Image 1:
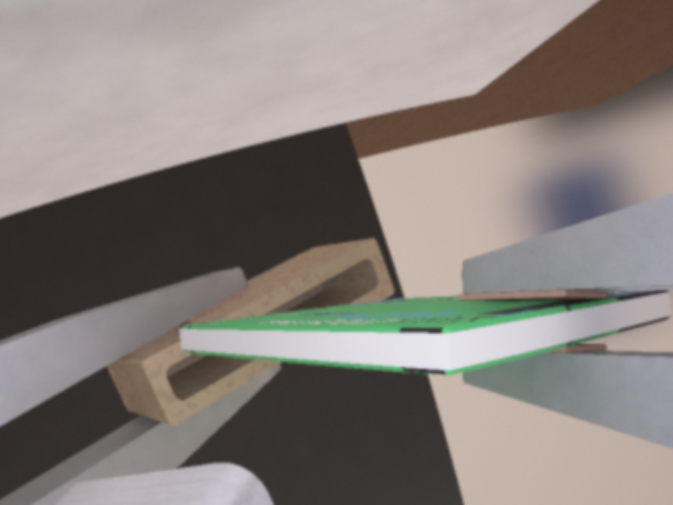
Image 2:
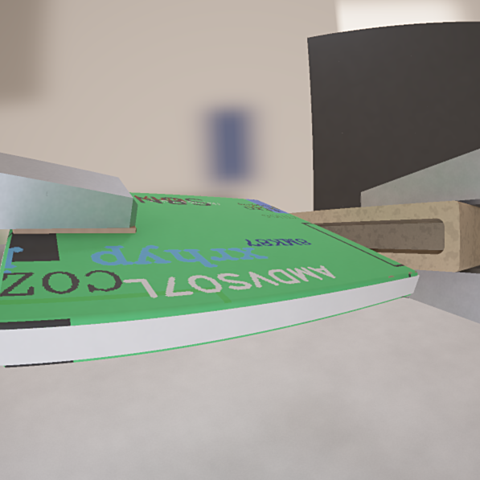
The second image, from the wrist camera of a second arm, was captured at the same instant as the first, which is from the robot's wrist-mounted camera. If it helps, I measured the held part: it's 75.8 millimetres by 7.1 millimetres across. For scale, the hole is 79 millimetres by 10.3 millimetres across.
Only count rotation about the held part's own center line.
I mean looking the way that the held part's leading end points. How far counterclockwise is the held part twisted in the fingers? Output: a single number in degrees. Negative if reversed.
6
